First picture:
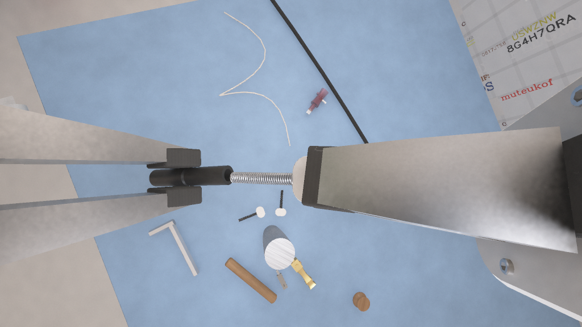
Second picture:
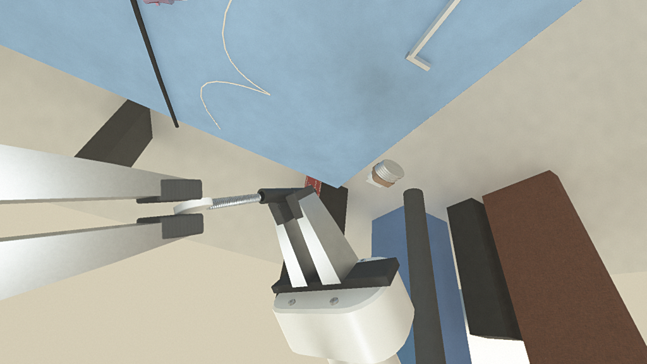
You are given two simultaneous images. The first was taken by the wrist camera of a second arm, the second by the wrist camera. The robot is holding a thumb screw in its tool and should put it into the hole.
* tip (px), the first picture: [233, 177]
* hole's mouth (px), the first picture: [228, 175]
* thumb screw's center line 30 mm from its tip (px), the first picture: [295, 179]
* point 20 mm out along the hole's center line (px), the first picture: [268, 173]
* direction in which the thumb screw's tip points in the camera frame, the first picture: [-0.91, 0.00, 0.41]
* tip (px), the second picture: [258, 197]
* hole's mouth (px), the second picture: [261, 196]
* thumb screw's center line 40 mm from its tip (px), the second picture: [182, 208]
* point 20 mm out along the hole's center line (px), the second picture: [228, 198]
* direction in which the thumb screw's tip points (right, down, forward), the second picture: [0.55, -0.05, 0.83]
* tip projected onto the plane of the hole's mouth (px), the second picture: [263, 197]
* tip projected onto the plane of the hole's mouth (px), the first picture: [226, 177]
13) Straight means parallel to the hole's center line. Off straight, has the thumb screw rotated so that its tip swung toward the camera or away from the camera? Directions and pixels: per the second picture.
Away from the camera
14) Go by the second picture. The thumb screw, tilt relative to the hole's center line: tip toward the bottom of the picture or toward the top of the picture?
up
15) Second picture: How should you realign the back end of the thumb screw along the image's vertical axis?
Tilt it up
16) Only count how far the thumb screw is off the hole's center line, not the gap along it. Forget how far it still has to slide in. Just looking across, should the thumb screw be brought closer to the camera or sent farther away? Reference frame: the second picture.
farther away
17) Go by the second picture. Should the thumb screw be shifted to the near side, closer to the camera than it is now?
No
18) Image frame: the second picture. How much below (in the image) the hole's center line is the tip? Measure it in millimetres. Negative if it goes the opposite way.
0.7
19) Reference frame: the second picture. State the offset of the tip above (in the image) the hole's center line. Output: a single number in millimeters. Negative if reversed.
-0.7
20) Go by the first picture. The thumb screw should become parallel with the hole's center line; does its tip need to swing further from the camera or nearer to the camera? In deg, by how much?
nearer, 4.4°
